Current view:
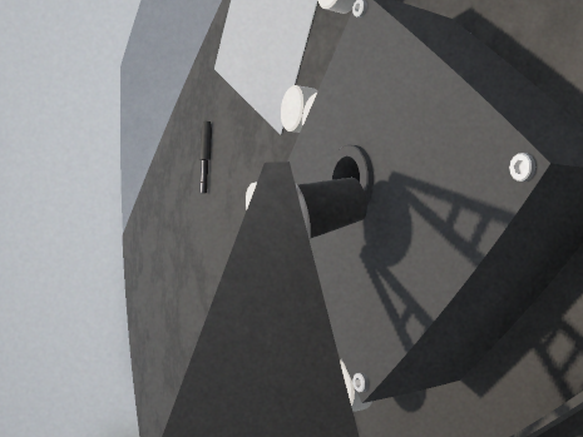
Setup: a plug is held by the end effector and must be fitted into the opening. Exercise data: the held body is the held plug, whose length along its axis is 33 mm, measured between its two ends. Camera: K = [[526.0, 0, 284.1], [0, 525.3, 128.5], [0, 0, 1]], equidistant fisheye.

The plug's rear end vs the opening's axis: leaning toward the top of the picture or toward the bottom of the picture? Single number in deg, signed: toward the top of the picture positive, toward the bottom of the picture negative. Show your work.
Tip at [355, 199]
10 mm back along its center line: [327, 206]
If it were straight, that would be at [329, 197]
The difference has a component of 8.5 px toward the bottom of the picture
At about 3.26 px/mm, that's 8.5 / 3.26 = 2.6 mm
Its rear end leans asin(2.6 / 10) = 15° that way, so its tip points toward the top of the picture
Final answer: -15

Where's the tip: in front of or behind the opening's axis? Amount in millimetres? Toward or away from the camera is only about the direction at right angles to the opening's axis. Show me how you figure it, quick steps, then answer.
Tip at [355, 199], opening at [345, 181]
Gap along the axis ≈ 5.8 mm
Pushed straight in, it lands at [370, 199]
Its miss has a component of 26.5 px toward the viewer
Scale that way ≈ 1.72 px/mm
Offset = 26.5 / 1.72 = 15.4 mm
Final answer: in front, 15.4 mm

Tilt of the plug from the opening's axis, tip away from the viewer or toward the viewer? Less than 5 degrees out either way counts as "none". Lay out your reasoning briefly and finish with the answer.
Tip at [355, 199]
10 mm back along its center line: [327, 206]
If it were straight, that would be at [329, 197]
The difference has a component of 2.1 px away from the viewer
At about 1.73 px/mm, that's 2.1 / 1.73 = 1.2 mm
Its rear end leans asin(1.2 / 10) = 7° that way, so its tip points toward the viewer
Final answer: toward

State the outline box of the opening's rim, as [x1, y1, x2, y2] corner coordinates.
[331, 156, 359, 206]

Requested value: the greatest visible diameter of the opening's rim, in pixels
51 px

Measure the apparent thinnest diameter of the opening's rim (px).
28 px

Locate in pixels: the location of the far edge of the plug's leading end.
[346, 197]

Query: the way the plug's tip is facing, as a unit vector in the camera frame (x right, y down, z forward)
[0.92, -0.16, 0.35]

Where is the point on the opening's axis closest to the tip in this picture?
[331, 180]
